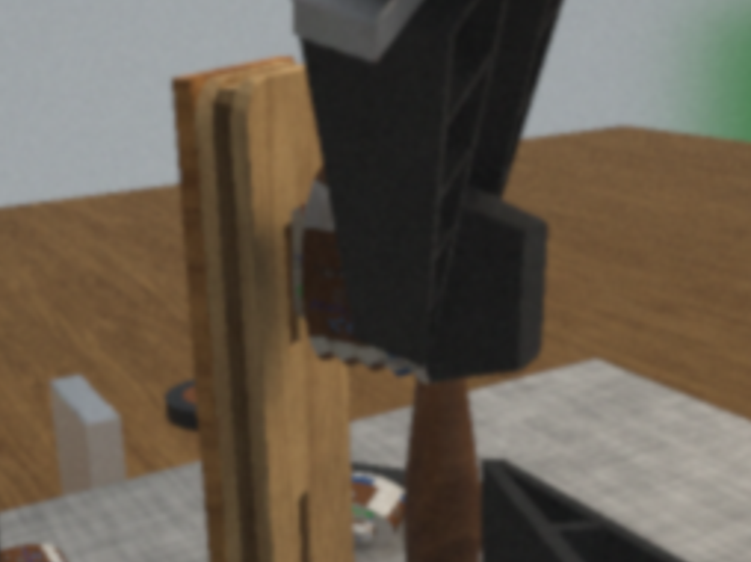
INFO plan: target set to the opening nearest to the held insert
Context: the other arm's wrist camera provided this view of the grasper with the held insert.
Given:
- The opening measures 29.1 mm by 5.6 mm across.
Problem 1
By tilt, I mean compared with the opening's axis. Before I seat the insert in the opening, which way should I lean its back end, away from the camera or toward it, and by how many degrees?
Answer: Away from the camera, by 10 degrees.
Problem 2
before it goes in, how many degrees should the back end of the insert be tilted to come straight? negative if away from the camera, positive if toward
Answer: -10°
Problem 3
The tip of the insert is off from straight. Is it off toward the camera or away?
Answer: away
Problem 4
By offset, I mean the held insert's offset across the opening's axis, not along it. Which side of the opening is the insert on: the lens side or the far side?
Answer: the lens side
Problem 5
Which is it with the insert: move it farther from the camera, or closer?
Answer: Move it farther from the camera, 7.3 mm.
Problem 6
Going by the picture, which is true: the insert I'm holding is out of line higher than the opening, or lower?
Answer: higher
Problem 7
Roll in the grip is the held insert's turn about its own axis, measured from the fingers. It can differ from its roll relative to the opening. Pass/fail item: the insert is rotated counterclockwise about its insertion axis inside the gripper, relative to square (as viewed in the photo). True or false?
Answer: False
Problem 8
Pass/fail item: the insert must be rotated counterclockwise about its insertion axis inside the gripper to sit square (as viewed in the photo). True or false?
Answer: True
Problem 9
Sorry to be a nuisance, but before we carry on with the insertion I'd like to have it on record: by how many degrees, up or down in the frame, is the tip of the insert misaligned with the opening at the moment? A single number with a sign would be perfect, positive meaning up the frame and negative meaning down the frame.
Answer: +5°
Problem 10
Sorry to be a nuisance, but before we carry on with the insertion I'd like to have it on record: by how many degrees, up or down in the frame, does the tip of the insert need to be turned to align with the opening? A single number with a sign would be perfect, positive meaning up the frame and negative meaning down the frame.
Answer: -5°
